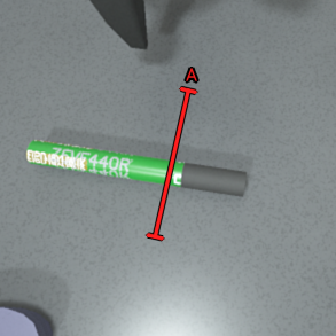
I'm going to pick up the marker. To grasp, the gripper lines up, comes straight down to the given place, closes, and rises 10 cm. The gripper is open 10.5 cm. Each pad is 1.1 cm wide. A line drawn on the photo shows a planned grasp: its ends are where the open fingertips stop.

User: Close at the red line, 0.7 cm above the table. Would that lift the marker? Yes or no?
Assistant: Yes
